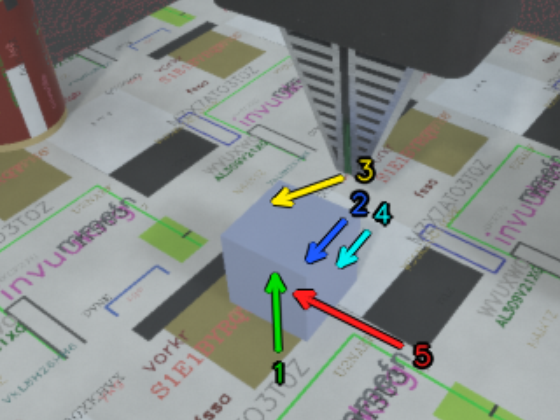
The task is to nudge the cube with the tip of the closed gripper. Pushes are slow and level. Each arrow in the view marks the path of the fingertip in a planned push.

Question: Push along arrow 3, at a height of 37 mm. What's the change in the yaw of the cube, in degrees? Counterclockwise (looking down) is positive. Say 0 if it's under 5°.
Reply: 19

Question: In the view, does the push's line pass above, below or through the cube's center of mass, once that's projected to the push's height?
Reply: Above it

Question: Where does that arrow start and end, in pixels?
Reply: From [341, 178] to [275, 201]
